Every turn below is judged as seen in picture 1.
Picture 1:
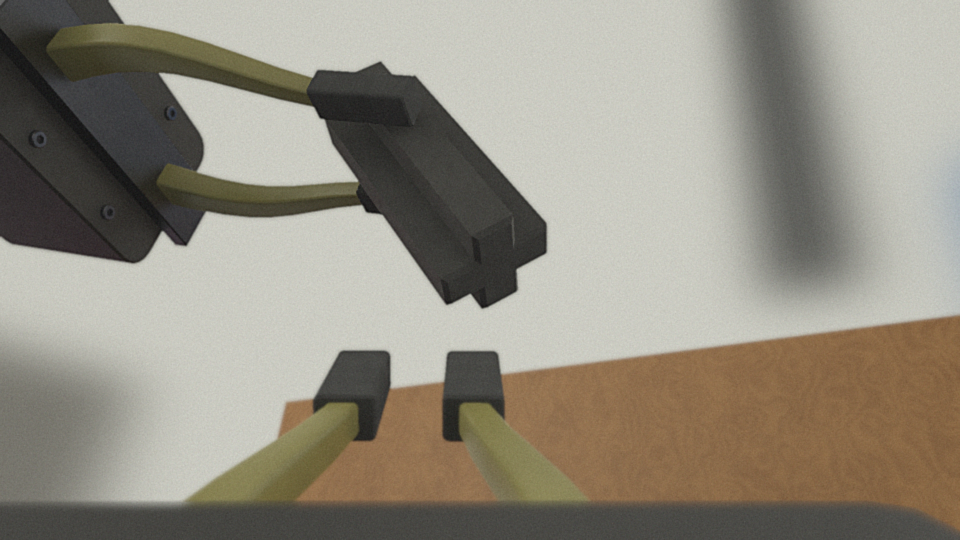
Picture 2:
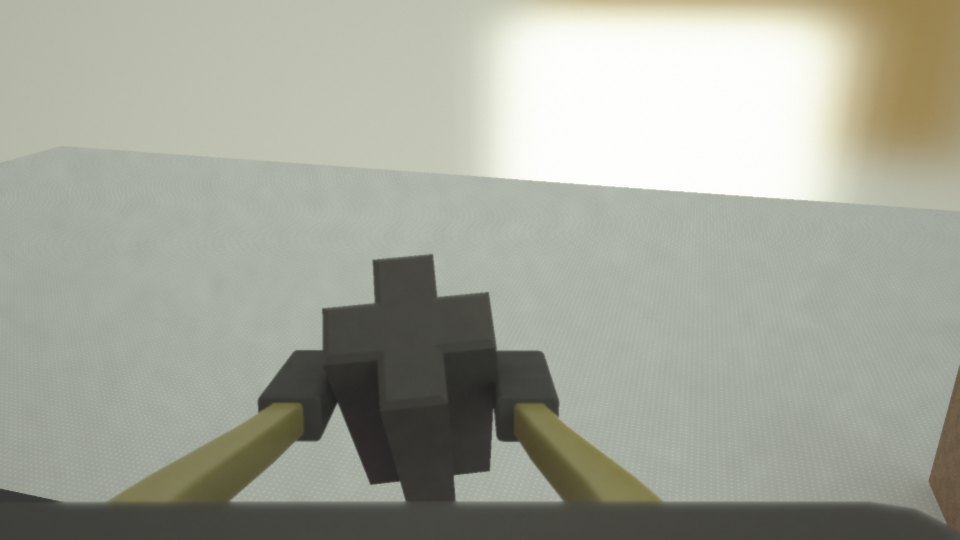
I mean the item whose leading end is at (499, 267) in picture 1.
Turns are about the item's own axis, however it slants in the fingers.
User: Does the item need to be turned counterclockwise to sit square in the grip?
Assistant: Yes
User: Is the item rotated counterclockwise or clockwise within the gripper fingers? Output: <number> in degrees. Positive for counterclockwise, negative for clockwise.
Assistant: -6
